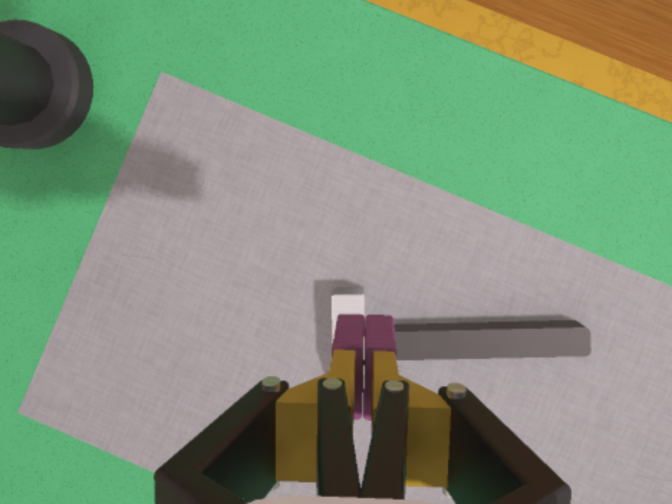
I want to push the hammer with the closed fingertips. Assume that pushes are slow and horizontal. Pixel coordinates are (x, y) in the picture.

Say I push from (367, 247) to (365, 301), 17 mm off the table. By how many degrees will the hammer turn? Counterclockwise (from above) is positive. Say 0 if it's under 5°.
0

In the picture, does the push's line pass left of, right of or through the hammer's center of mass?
Through it

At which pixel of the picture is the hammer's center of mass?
(362, 340)
